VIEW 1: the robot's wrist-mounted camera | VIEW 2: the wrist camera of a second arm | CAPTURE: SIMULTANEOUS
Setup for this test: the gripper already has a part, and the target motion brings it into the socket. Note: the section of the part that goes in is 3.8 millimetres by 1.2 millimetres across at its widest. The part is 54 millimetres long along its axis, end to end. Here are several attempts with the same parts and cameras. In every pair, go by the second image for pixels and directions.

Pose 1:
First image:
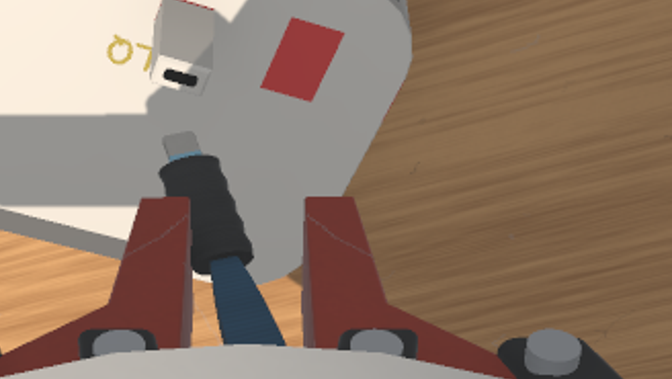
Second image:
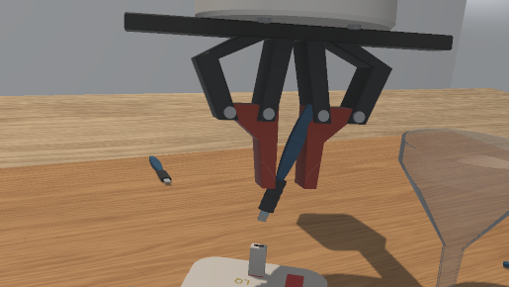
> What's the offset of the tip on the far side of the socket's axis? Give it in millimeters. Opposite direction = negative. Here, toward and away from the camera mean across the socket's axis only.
+0.1
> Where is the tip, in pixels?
(261,220)
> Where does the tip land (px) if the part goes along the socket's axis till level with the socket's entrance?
(259,245)

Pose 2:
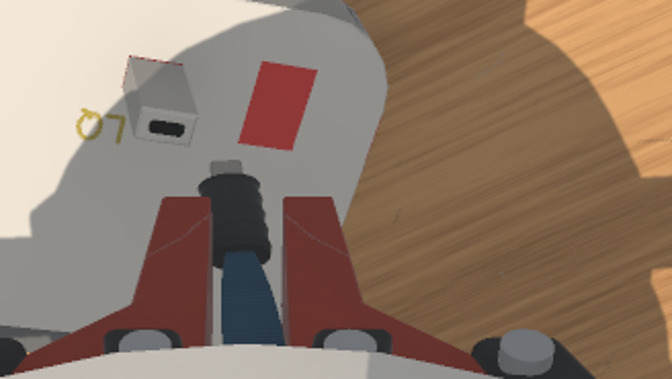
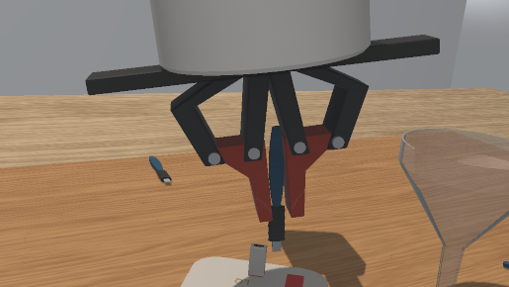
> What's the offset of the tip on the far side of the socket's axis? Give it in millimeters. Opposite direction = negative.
-4.1
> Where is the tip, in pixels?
(276,251)
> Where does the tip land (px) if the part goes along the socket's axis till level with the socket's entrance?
(276,251)

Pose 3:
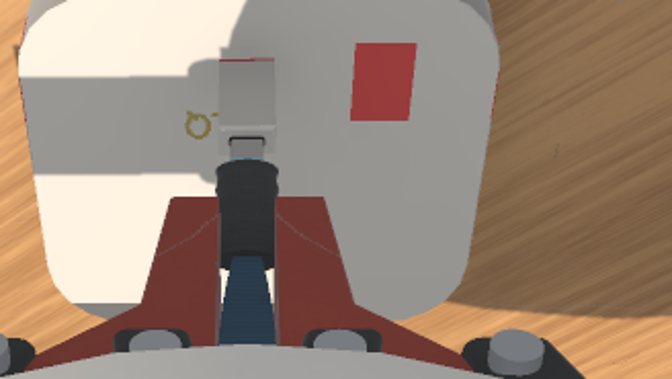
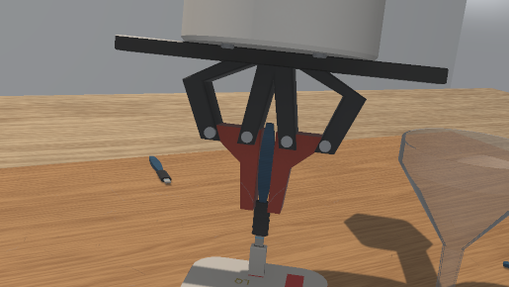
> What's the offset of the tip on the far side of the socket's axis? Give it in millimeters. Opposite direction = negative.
0.0
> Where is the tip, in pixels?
(258,245)
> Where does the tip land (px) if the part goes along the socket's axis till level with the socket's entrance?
(258,245)

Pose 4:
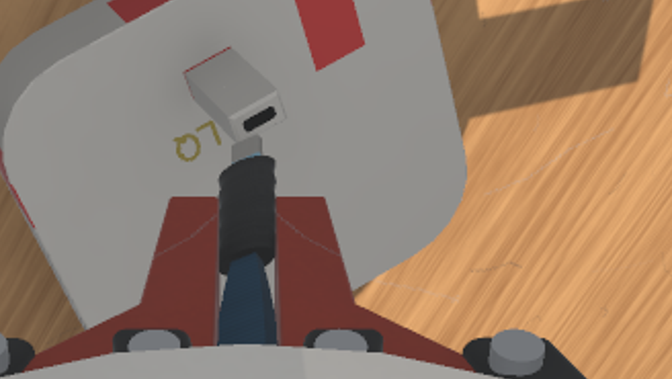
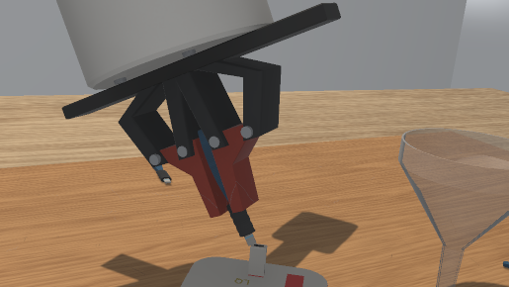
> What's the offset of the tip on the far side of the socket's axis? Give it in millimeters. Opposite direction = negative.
-1.1
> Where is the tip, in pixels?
(252,244)
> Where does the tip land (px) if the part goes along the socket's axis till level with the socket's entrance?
(252,246)

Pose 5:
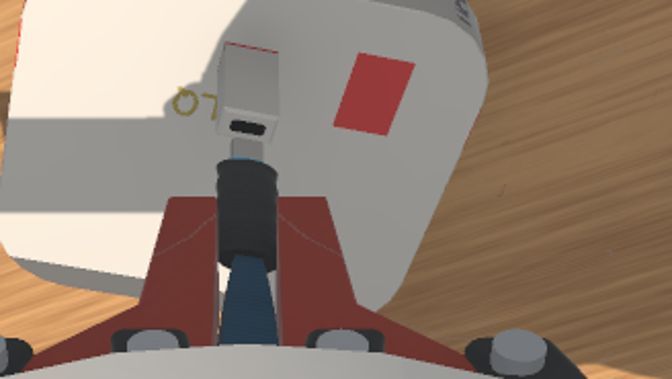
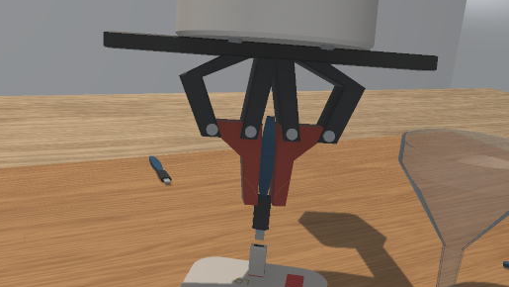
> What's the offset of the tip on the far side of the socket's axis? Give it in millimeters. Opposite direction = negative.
0.0
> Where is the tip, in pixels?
(259,239)
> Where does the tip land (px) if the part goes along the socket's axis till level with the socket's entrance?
(258,245)

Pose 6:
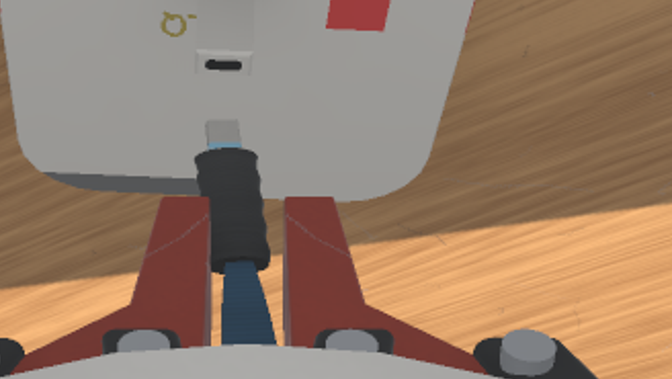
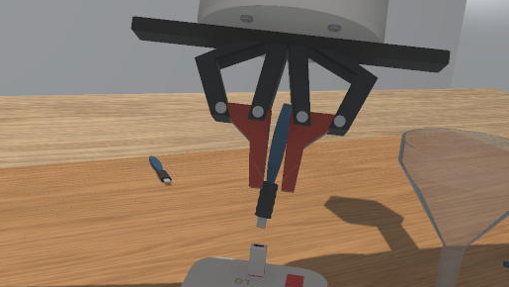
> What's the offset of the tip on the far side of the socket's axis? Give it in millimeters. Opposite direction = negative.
-0.2
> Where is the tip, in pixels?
(260,227)
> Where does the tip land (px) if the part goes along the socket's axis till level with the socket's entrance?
(258,245)
